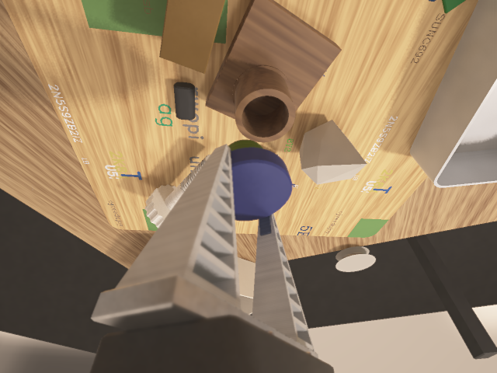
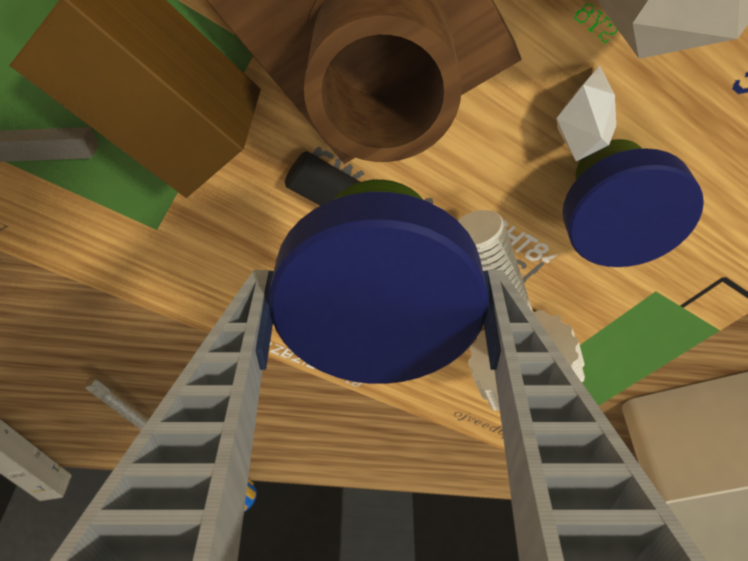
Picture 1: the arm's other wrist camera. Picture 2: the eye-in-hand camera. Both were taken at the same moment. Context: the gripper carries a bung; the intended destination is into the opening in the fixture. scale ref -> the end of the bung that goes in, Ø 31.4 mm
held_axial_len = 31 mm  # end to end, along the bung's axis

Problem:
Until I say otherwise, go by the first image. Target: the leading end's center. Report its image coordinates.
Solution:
[243, 157]
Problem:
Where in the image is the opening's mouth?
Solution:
[265, 117]
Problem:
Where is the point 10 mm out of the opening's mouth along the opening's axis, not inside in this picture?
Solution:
[266, 126]
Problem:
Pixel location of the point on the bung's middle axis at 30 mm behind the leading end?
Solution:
[249, 193]
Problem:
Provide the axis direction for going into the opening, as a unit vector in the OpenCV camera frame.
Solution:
[-0.04, -0.71, 0.70]
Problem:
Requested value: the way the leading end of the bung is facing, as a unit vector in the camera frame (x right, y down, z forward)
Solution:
[-0.11, -0.68, 0.73]
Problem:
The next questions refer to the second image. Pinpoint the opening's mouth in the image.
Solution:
[382, 95]
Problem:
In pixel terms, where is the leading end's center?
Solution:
[378, 226]
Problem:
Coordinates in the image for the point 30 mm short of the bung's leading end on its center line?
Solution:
[378, 309]
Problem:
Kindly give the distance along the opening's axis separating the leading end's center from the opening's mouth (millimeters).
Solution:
32.5 mm
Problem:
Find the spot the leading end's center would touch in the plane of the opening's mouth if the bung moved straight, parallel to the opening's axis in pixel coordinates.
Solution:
[378, 151]
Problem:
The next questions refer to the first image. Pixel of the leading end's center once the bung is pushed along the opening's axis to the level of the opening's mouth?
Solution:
[242, 127]
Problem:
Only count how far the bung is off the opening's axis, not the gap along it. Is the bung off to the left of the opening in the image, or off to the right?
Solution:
It's off to the left.
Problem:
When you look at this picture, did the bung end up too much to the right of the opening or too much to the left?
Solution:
left
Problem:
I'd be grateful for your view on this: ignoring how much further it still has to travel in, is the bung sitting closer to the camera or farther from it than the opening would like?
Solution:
farther
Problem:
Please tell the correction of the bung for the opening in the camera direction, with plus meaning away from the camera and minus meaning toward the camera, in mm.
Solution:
-5.1 mm
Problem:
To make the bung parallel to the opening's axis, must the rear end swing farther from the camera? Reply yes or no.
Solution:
Yes
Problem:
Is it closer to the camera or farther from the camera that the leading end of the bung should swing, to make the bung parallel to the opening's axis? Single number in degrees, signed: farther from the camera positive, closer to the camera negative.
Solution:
-2
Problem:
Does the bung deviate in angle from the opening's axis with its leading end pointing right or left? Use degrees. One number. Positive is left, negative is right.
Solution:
5
